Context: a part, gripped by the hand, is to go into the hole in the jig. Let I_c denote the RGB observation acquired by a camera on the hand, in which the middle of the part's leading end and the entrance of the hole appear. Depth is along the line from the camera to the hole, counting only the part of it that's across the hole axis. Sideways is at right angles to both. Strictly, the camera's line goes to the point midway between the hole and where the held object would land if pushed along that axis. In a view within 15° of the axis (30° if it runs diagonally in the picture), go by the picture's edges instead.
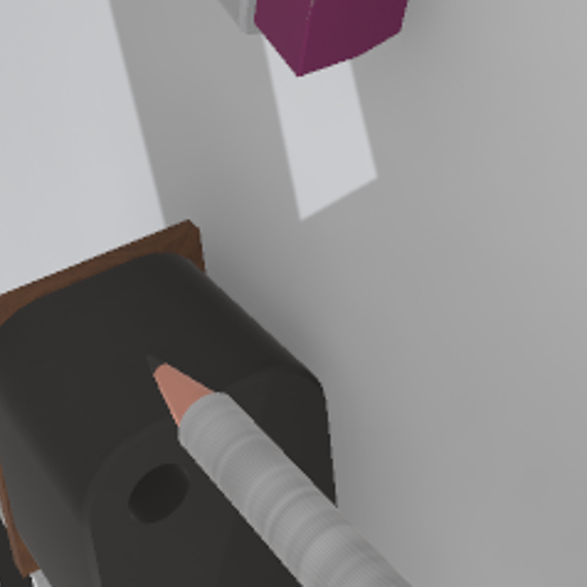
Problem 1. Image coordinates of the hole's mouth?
x=159, y=493
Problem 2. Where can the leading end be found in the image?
x=148, y=357
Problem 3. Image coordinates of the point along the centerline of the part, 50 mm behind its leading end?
x=337, y=565
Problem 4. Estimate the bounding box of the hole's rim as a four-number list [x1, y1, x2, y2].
[128, 463, 189, 523]
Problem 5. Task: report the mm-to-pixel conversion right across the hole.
7.2
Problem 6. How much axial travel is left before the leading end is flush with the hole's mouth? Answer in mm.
1.9 mm
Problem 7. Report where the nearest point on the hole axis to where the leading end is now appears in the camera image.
x=164, y=500
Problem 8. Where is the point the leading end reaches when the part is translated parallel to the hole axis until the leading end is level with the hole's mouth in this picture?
x=143, y=351
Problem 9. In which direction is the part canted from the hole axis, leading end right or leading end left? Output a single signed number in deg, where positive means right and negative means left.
0
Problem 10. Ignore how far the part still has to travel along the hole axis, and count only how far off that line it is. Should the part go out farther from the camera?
Yes
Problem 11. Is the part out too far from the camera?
No
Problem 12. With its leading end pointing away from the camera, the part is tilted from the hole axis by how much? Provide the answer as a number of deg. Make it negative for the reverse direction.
0
